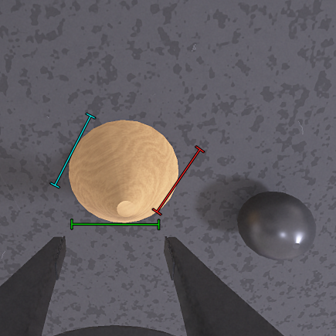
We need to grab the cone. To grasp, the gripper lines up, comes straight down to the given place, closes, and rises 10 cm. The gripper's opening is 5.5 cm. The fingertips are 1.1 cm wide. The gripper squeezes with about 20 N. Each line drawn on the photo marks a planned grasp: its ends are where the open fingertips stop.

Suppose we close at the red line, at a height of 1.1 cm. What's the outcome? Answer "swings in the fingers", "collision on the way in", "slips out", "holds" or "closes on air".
collision on the way in
